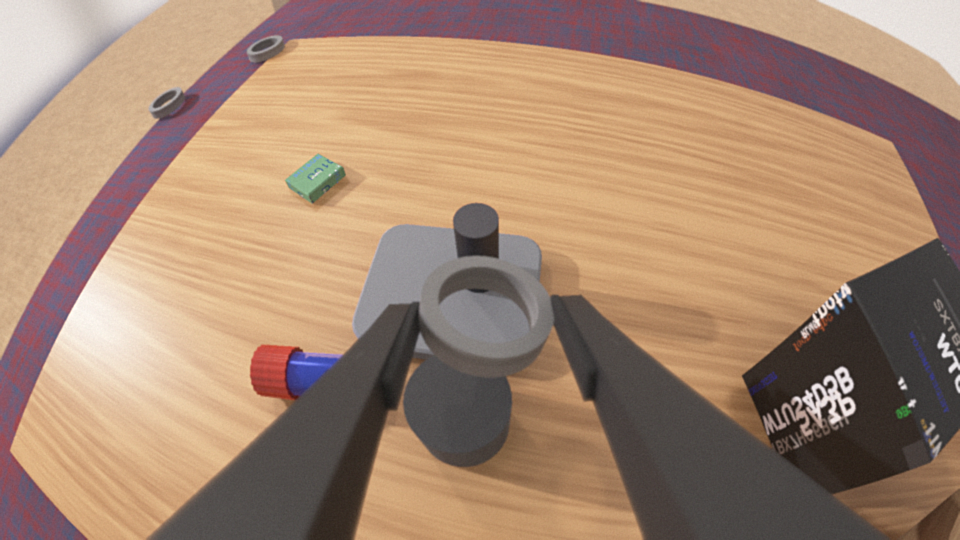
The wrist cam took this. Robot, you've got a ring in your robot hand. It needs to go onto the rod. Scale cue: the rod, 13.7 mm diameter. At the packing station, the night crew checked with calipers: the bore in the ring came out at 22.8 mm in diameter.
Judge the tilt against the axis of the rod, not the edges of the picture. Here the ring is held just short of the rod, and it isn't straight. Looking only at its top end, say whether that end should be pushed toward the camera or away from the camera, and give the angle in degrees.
Toward the camera, 12°

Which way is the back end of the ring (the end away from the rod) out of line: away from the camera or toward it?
Away from the camera

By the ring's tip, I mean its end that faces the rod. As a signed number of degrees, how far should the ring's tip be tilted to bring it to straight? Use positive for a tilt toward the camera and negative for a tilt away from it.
-12°

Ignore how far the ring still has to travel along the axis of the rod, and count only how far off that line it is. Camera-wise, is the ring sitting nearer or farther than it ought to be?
nearer

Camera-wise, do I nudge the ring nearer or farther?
farther

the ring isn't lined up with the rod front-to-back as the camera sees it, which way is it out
forward, toward the camera

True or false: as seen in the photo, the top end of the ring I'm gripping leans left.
False
